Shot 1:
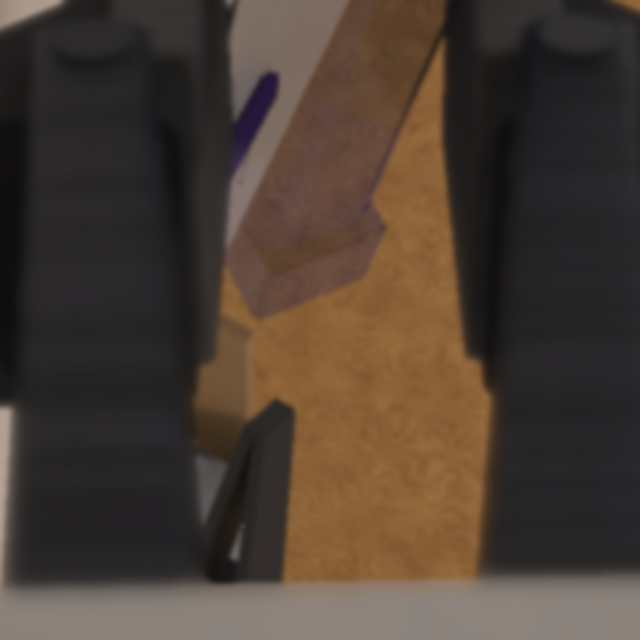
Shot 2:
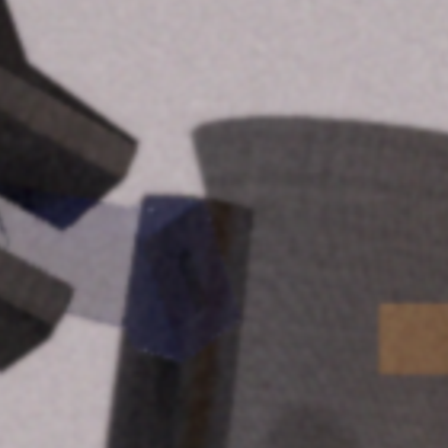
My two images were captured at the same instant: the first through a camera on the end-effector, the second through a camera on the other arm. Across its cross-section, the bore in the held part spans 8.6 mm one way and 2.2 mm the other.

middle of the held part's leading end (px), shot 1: (267, 218)
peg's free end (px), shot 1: (219, 319)
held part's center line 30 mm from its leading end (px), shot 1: (327, 40)
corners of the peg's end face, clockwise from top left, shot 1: (192, 297), (254, 331), (246, 342), (184, 308)
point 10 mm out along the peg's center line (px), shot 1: (217, 273)
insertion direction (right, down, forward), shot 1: [-0.07, 0.58, 0.81]
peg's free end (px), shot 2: (384, 339)
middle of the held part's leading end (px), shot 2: (192, 281)
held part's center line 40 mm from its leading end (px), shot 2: (7, 241)
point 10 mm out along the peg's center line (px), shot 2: (320, 339)
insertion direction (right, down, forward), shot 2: [0.73, 0.00, -0.68]
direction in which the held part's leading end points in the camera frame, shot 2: [0.71, 0.17, -0.68]
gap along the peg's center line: 30 mm
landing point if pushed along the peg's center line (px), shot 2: (372, 275)
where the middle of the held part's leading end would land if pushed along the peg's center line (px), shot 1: (266, 366)
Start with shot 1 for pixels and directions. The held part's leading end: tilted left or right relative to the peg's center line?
left
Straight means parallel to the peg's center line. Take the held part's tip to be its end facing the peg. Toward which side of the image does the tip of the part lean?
Left
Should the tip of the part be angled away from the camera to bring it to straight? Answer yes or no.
no
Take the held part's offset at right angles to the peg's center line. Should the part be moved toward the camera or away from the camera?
away from the camera
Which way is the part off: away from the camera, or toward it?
toward
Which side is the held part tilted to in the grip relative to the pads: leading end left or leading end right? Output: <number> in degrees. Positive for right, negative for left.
-11
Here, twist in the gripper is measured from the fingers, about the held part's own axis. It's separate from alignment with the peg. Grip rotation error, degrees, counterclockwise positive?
+27°
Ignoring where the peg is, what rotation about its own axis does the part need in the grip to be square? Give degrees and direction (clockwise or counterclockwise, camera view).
27° clockwise
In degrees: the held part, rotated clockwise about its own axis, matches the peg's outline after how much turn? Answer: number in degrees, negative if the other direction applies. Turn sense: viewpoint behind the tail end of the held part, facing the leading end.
-31
